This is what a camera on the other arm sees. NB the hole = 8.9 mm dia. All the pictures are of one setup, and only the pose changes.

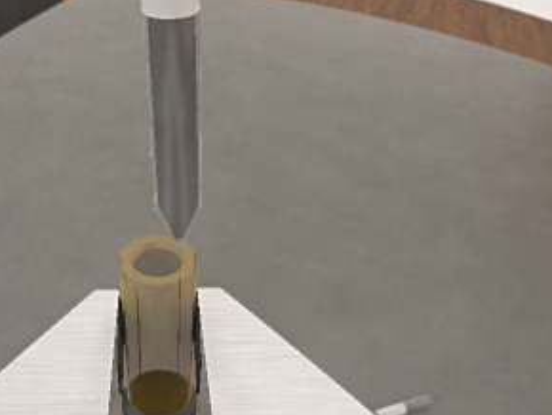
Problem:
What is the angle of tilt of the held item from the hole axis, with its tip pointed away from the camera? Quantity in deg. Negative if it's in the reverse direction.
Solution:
0
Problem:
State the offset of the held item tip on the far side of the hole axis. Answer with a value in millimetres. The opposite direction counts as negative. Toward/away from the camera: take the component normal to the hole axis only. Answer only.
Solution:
-1.5
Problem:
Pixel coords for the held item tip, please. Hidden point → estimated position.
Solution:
(179, 239)

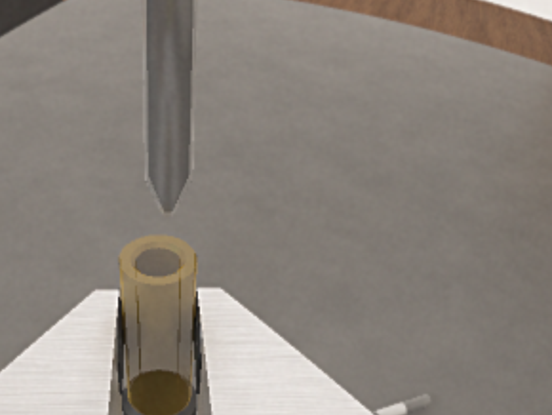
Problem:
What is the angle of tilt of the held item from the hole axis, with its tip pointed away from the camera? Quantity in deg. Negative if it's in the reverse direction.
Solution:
-2
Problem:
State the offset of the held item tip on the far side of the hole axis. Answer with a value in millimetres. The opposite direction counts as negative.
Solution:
0.0
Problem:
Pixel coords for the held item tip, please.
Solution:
(168, 213)

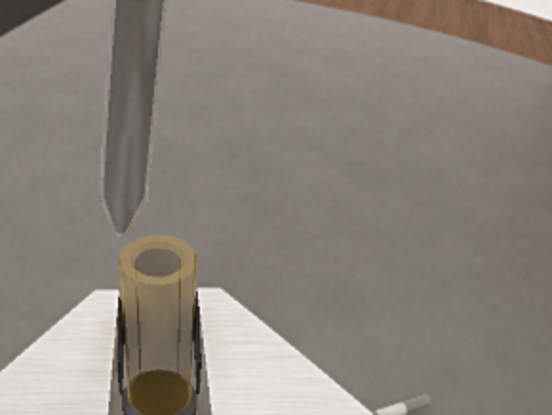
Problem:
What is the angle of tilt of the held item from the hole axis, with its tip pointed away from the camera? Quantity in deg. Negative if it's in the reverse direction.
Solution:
-6
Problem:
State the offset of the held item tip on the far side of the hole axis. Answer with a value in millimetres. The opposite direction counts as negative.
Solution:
-2.8
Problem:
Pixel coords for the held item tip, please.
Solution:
(120, 234)

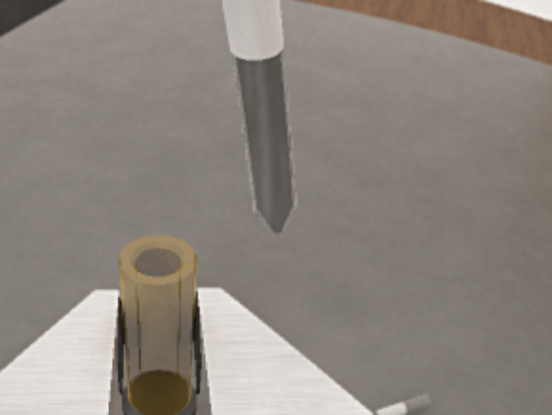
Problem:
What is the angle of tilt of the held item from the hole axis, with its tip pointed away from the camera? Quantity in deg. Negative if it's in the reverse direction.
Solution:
10
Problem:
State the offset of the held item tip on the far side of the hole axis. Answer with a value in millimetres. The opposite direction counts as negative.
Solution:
10.4
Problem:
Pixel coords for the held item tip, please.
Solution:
(277, 233)

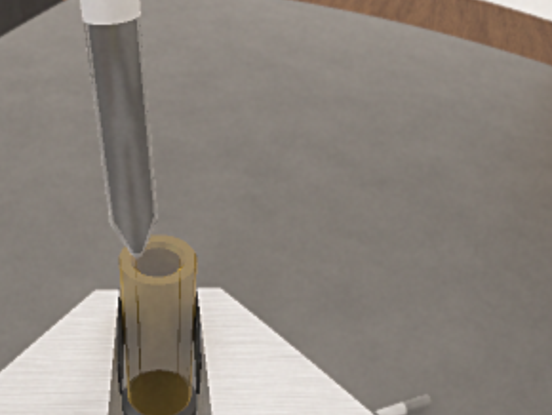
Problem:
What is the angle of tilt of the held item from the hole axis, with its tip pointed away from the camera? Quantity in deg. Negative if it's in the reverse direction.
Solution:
-3
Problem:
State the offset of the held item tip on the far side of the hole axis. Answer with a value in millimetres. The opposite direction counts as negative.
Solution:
-5.6
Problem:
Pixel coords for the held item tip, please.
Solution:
(137, 254)

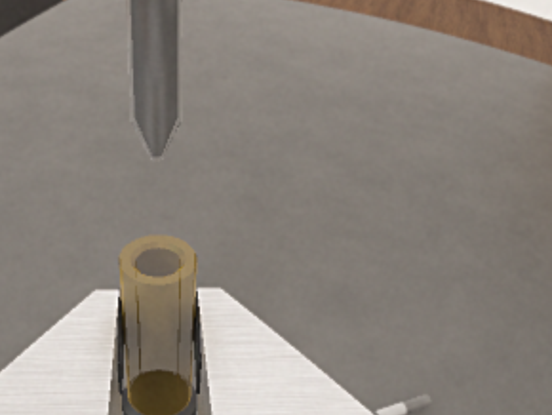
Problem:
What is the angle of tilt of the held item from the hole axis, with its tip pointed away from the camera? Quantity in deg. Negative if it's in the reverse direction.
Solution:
0
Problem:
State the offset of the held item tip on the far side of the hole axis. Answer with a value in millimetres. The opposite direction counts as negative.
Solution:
0.0
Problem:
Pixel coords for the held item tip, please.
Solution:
(156, 158)

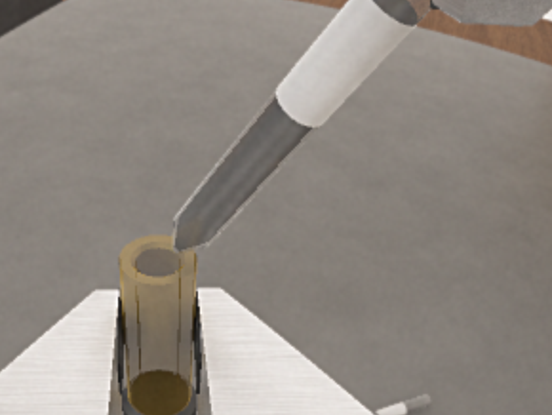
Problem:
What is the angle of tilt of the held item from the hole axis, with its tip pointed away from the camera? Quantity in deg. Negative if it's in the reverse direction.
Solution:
19
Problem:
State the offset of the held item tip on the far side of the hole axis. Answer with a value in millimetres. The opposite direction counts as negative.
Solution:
1.9
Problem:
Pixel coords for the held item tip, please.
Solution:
(177, 248)

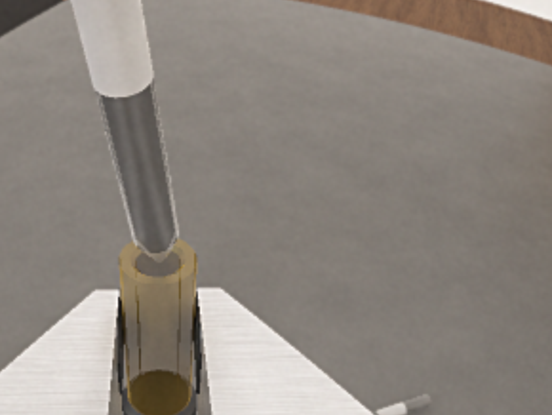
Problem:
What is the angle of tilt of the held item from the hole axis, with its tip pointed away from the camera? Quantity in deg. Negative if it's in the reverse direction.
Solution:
15
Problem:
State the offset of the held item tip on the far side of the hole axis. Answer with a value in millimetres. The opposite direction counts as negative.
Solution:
-1.9
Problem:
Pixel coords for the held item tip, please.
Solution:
(160, 258)
